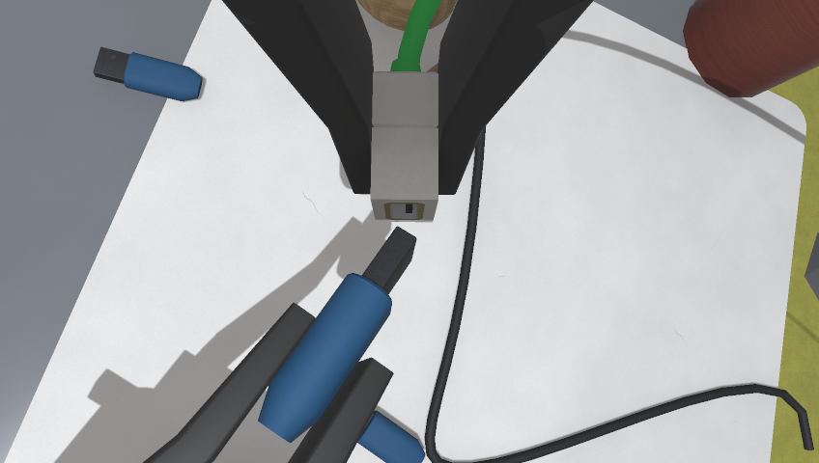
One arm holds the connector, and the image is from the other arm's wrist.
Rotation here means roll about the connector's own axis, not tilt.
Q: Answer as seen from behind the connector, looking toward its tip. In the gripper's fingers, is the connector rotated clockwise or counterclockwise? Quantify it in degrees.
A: 13° counterclockwise

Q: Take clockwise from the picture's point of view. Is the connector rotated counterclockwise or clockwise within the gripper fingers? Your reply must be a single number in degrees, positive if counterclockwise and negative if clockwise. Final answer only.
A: 13
